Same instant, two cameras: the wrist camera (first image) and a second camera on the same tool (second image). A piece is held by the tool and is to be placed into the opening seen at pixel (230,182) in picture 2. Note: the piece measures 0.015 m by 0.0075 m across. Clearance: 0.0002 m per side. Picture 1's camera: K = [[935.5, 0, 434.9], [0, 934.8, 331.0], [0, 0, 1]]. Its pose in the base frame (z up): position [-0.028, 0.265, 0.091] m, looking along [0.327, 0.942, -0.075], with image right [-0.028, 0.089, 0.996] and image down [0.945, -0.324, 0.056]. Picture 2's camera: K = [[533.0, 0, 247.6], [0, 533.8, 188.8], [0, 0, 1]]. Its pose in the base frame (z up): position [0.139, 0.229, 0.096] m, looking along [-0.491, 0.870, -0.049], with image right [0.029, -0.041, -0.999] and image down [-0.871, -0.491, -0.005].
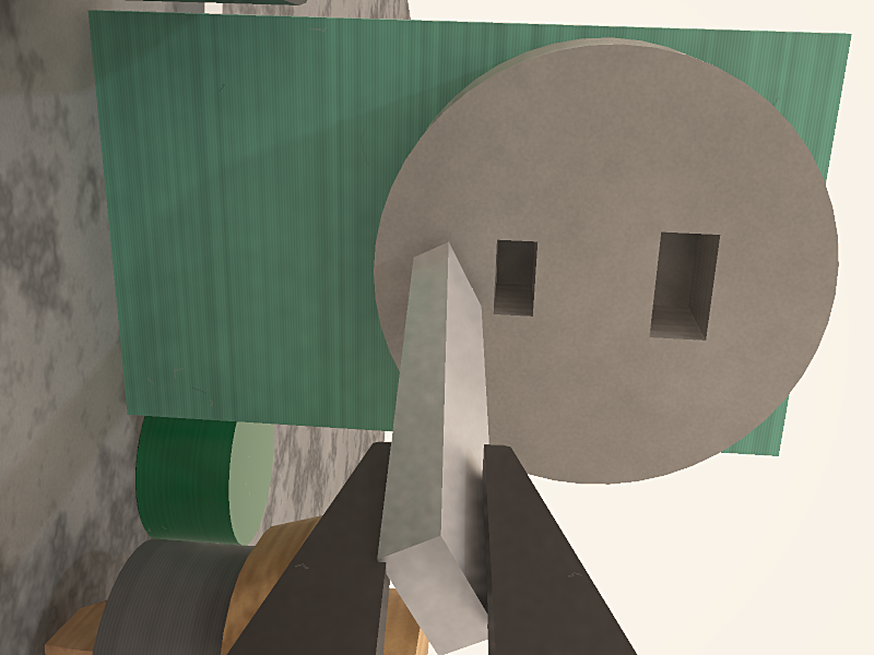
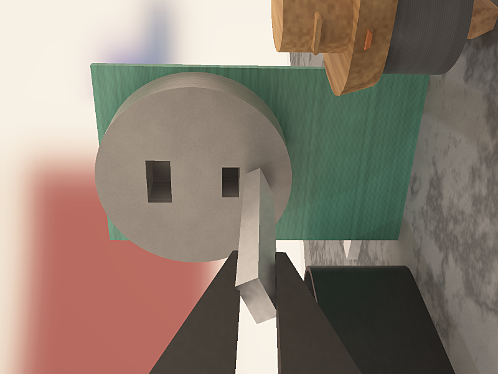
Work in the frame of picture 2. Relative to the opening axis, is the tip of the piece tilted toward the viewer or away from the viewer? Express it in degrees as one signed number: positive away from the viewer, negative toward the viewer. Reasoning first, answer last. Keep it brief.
If it were straight, the piece would be seen about 28° from end-on
It's seen about 23° from end-on
Its tail end leans 28 - 23 = 5° toward the viewer, so its tip points away from the viewer
So: 5

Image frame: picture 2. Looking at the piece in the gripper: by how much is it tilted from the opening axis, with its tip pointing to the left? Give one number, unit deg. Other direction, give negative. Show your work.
Tip at (259, 185)
50 mm back along its center line: (258, 237)
If it were straight, that would be at (267, 247)
The difference has a component of 8.4 px to the left
At about 2.7 px/mm, that's 8.4 / 2.7 = 3.1 mm
Its tail end leans asin(3.1 / 50) = 4° that way, so its tip points to the right
So: -4

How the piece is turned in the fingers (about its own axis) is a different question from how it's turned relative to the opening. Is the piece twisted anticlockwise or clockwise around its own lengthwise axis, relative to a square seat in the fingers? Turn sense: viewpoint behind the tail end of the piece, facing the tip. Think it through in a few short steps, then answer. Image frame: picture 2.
Across its tip, its midline runs from (252, 188) to (267, 181)
Square in the fingers, that would run from (251, 184) to (267, 185)
So it's rolled about 27° anticlockwise
So: anticlockwise

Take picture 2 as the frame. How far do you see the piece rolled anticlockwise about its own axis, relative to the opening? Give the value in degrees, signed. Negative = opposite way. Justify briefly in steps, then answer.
Across its tip, its midline runs from (252, 188) to (267, 181)
Matched to the opening, that would run from (251, 184) to (267, 185)
So it's rolled about 27° anticlockwise
So: 27

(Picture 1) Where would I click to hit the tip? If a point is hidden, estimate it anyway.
(447, 282)

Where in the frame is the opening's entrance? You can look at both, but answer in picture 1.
(515, 278)

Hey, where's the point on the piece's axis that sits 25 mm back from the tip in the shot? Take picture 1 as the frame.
(446, 337)

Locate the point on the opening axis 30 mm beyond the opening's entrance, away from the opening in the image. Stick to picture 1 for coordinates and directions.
(513, 331)

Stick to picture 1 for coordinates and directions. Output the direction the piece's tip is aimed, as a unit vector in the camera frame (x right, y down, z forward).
[0.02, -0.43, 0.90]

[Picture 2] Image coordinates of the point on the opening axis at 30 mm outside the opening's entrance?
(231, 216)

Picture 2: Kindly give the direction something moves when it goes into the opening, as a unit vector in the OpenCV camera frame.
[-0.04, -0.47, 0.88]

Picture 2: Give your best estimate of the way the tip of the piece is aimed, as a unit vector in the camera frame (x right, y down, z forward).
[0.03, -0.39, 0.92]

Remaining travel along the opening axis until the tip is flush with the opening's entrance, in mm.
3.2 mm

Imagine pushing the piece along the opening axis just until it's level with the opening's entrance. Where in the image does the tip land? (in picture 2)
(259, 181)

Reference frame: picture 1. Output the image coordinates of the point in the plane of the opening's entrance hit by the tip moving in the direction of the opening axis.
(449, 277)

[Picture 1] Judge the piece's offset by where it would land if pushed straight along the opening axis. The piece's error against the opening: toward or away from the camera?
Away
